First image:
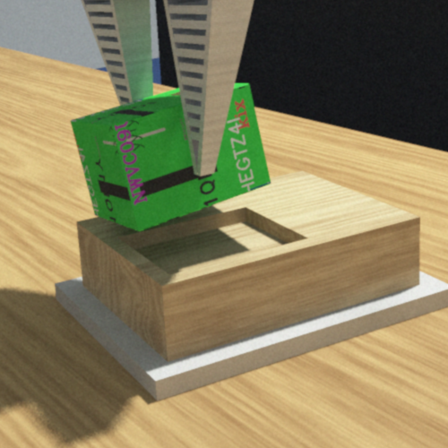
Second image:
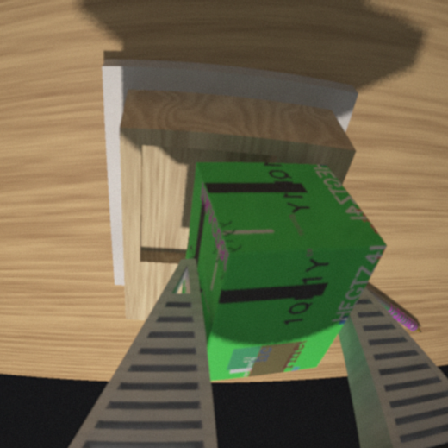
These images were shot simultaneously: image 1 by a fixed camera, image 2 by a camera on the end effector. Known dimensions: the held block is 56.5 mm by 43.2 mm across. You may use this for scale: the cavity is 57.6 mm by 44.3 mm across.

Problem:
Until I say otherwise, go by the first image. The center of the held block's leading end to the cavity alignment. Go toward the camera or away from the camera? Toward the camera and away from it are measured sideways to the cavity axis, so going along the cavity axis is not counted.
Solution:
toward

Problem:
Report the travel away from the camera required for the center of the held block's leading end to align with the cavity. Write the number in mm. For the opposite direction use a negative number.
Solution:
-12.7

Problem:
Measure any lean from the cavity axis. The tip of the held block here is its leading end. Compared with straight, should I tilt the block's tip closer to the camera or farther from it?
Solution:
Farther from the camera.

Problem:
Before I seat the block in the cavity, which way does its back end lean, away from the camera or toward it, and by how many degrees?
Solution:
Away from the camera, by 5 degrees.

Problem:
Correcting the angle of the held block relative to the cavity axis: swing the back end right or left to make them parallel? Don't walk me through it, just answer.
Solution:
right

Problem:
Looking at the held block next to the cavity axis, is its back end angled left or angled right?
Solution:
left
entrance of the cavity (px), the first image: [210, 237]
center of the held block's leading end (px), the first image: [181, 200]
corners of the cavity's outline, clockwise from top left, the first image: [117, 237], [245, 207], [308, 238], [169, 274]
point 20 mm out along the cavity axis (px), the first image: [208, 187]
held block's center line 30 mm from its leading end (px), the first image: [163, 125]
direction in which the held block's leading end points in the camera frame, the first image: [0.23, 0.95, 0.19]
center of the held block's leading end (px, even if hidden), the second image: [248, 233]
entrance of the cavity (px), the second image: [200, 215]
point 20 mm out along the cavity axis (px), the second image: [202, 256]
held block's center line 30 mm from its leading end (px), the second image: [275, 299]
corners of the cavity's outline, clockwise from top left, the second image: [141, 145], [277, 156], [243, 267], [140, 261]
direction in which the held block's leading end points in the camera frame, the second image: [-0.07, -0.69, 0.72]
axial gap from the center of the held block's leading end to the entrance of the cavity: 11.3 mm
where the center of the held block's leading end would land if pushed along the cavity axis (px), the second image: [245, 211]
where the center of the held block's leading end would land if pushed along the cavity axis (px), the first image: [183, 227]
